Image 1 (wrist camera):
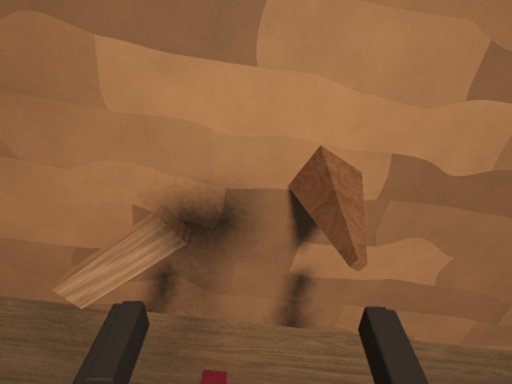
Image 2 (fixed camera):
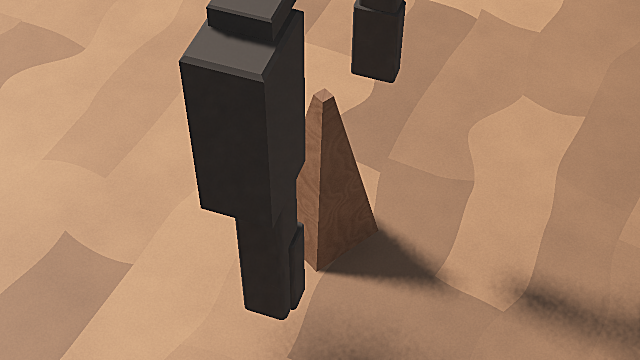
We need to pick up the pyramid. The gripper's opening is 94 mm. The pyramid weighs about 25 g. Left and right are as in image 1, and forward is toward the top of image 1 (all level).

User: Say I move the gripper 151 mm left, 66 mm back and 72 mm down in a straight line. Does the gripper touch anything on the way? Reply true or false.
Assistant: false
